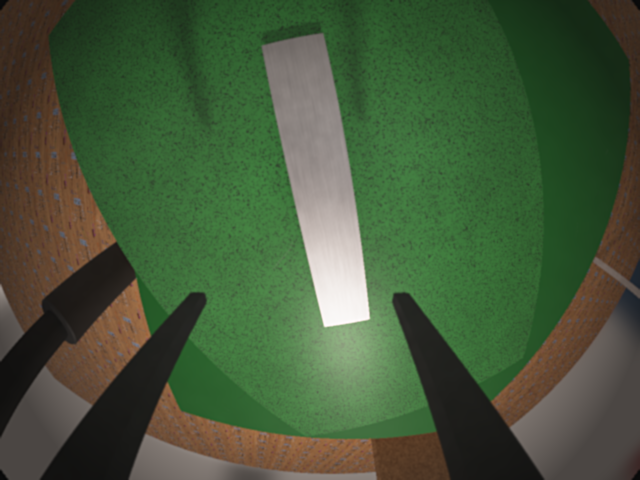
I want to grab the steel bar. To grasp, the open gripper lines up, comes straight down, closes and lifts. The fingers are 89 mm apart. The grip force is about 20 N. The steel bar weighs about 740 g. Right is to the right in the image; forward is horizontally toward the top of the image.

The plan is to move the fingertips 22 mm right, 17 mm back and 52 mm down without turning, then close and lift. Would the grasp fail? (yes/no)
yes

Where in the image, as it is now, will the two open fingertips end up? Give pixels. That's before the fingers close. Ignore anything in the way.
[270, 271] and [399, 269]

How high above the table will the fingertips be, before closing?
18 mm
